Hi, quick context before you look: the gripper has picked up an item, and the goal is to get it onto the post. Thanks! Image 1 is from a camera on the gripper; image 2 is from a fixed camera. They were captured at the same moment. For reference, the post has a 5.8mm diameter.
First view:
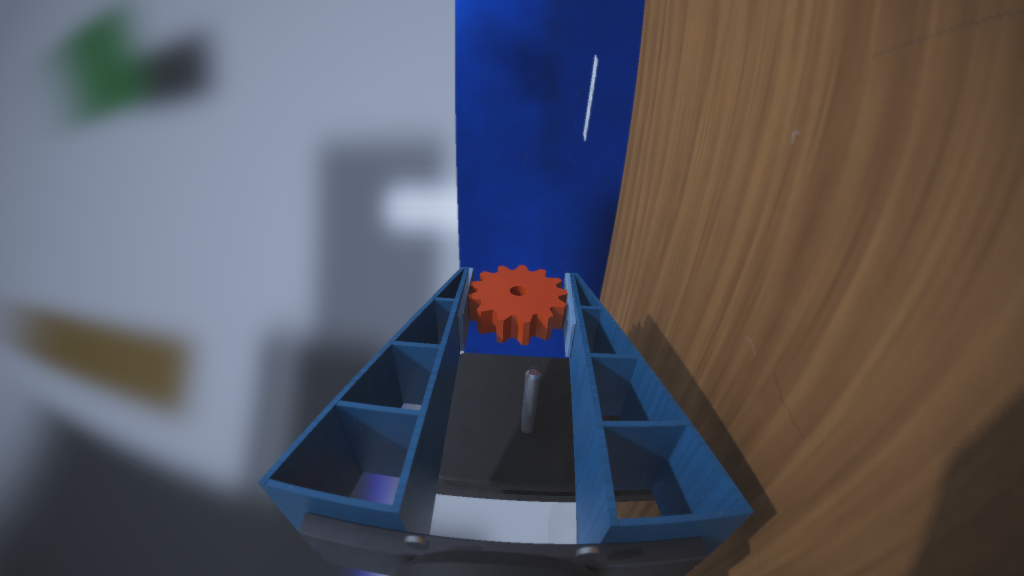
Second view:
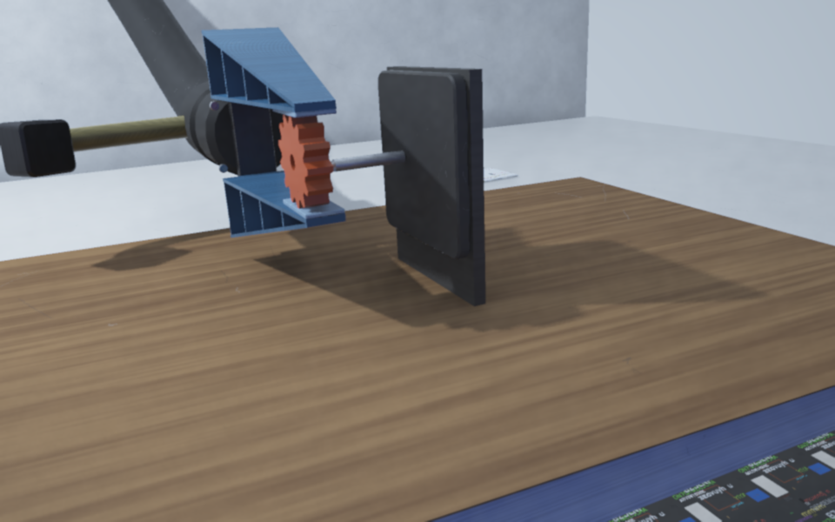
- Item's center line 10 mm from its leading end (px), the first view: (518, 292)
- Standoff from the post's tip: 12.8 mm
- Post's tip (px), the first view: (533, 372)
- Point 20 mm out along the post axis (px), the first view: (537, 333)
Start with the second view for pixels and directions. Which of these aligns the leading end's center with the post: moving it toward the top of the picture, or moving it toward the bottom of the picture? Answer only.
Down
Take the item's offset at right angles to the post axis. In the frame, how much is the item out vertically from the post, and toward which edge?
3.7 mm, toward the top edge
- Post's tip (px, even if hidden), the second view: (331, 166)
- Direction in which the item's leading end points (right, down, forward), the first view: [-0.03, 0.83, 0.56]
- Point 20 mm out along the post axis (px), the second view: (289, 171)
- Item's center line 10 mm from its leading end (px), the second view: (294, 162)
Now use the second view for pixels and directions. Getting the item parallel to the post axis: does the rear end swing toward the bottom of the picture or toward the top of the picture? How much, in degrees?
0 degrees
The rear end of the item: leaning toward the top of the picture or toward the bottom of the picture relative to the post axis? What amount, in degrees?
0 degrees
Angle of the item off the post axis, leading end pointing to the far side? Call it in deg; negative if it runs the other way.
0
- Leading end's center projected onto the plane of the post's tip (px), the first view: (515, 336)
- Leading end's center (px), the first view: (517, 312)
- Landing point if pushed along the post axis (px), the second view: (345, 155)
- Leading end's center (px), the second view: (317, 159)
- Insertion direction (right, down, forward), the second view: [0.90, -0.18, 0.41]
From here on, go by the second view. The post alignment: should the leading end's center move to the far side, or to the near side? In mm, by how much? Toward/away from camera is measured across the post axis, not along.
21.9 mm to the far side
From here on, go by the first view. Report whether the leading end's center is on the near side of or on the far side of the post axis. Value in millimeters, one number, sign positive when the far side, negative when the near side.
20.7
